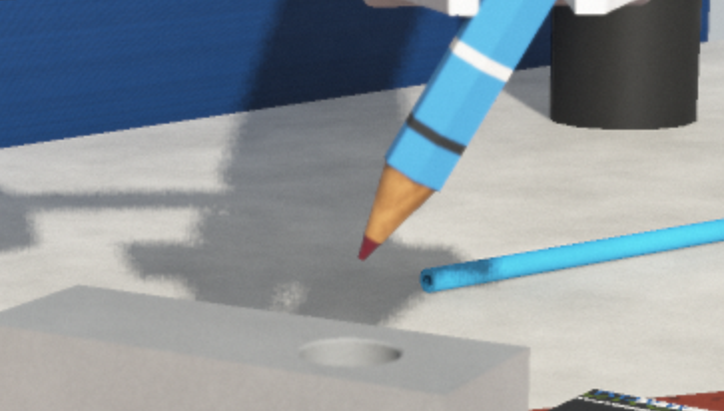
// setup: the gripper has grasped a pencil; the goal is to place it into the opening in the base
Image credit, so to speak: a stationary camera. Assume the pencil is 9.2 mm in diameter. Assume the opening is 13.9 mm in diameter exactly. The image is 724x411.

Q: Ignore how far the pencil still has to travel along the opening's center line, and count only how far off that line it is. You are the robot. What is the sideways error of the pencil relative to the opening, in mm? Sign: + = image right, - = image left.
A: +1.4 mm

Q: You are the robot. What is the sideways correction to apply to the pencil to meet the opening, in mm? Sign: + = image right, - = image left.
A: -1.4 mm

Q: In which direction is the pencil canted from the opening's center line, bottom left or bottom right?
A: Left

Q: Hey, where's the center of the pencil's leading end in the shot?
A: x=360, y=258

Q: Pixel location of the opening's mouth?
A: x=349, y=352

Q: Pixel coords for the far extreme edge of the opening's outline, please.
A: x=349, y=339

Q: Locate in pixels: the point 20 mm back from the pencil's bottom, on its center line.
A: x=437, y=131

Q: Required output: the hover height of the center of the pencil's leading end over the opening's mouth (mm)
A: 13.5

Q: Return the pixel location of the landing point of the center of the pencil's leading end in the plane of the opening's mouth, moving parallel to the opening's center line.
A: x=360, y=355

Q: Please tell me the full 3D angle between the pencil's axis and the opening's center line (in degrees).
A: 30
